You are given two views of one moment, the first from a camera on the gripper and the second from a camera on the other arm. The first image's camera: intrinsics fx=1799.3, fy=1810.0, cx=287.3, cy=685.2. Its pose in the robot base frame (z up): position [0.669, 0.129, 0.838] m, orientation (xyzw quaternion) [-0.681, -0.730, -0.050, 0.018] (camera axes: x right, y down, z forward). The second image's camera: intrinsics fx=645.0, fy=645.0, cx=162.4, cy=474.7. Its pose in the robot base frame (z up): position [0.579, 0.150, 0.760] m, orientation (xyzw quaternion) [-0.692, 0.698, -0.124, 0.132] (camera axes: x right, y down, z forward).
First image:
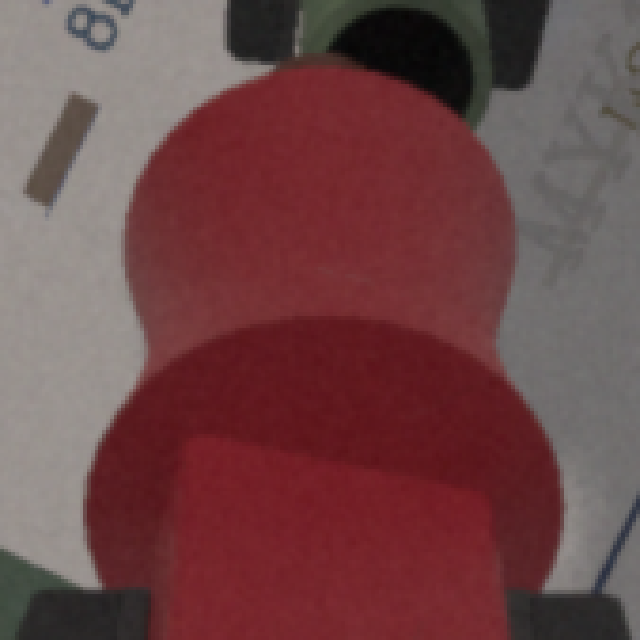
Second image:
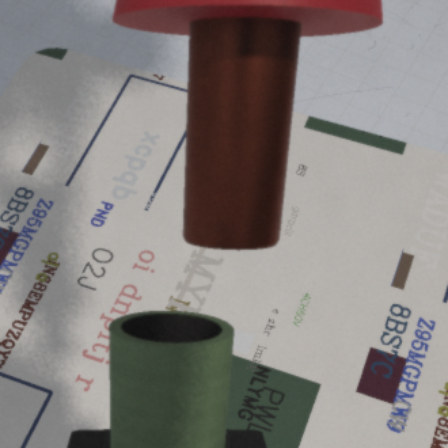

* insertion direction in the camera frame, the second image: [-0.03, 0.87, 0.49]
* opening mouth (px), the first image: (395, 84)
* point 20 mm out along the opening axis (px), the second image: (177, 151)
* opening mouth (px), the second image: (171, 327)
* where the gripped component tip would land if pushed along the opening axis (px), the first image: (317, 63)
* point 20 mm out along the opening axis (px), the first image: (404, 200)
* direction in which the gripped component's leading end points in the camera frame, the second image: [-0.02, 0.87, 0.49]
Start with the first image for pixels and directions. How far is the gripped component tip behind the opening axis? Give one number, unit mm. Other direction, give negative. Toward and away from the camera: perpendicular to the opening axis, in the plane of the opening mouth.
-2.1
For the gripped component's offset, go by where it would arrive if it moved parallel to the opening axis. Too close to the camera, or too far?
Too close.
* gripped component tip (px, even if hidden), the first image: (317, 121)
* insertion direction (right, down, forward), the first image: [0.01, -0.67, 0.74]
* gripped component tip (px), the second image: (230, 241)
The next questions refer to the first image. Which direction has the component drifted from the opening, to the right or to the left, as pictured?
It has drifted to the left.
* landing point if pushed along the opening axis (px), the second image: (223, 331)
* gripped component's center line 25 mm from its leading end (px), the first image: (320, 288)
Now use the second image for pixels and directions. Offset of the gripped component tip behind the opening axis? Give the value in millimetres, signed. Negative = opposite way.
-0.6
